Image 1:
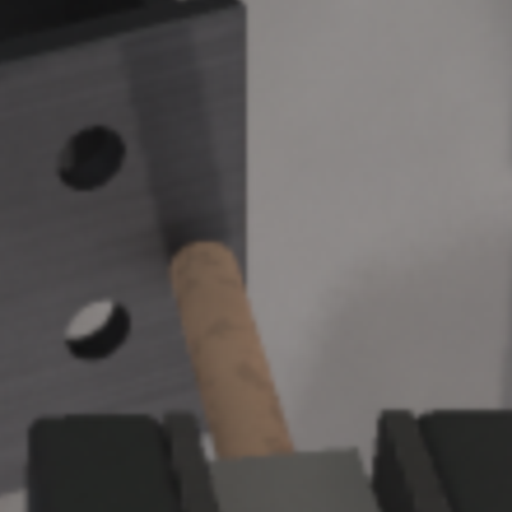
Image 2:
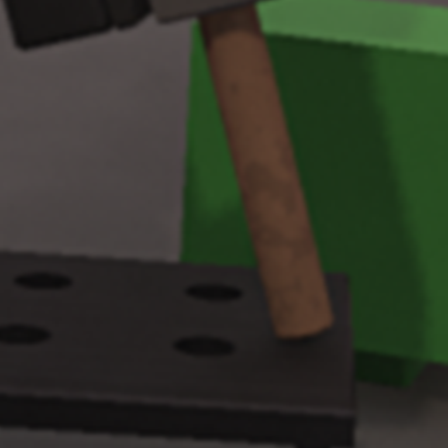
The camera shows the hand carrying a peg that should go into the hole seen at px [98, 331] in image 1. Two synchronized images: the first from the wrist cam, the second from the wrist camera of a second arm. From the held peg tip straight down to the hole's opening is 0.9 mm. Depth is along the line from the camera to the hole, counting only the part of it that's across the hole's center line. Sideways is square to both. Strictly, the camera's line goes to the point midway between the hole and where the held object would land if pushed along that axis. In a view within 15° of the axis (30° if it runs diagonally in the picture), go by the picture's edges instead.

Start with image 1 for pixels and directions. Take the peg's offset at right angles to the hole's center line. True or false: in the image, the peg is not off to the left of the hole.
True
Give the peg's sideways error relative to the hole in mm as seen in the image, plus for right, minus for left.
+11.0 mm
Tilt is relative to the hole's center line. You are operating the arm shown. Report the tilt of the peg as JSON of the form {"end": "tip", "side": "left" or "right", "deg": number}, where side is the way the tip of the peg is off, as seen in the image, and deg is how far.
{"end": "tip", "side": "right", "deg": 14}
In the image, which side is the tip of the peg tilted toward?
Right
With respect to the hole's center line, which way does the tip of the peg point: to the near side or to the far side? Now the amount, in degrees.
Far side, 11°
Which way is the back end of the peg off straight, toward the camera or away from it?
Toward the camera, by 11°.
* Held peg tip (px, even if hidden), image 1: [202, 267]
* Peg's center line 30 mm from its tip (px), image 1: [262, 480]
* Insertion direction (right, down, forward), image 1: [-0.32, -0.42, 0.85]
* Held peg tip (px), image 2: [305, 330]
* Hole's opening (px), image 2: [204, 346]
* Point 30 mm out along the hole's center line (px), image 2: [221, 52]
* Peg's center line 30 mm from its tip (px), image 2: [235, 47]
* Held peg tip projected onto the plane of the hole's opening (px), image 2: [304, 338]
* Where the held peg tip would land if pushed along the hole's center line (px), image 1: [198, 262]
